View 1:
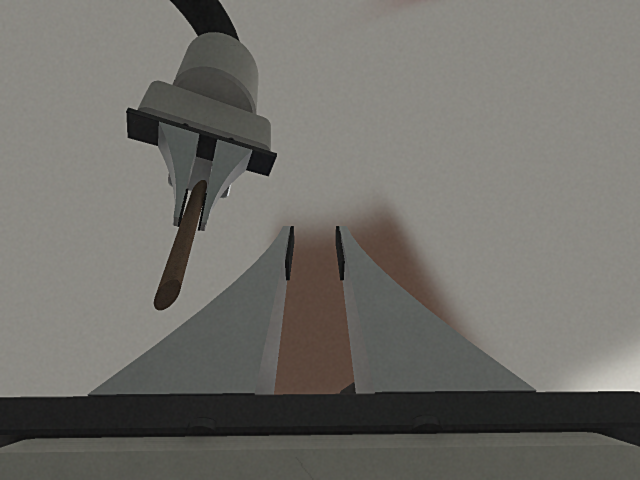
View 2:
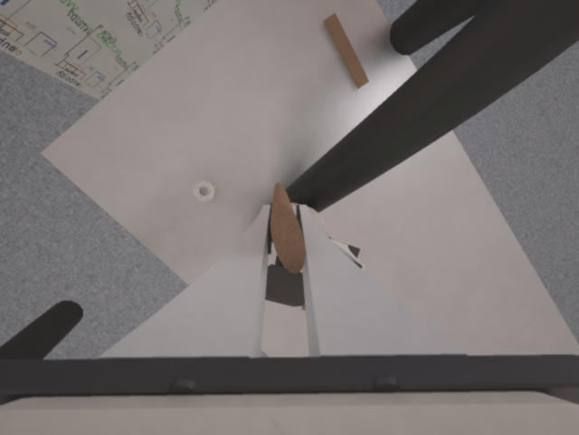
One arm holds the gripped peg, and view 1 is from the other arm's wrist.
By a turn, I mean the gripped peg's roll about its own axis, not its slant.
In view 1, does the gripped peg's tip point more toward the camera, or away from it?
toward
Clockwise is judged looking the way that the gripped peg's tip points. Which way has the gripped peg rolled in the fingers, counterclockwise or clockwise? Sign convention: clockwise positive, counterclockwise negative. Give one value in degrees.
-14
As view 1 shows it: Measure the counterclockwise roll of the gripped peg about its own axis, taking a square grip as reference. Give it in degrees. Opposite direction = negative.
-14
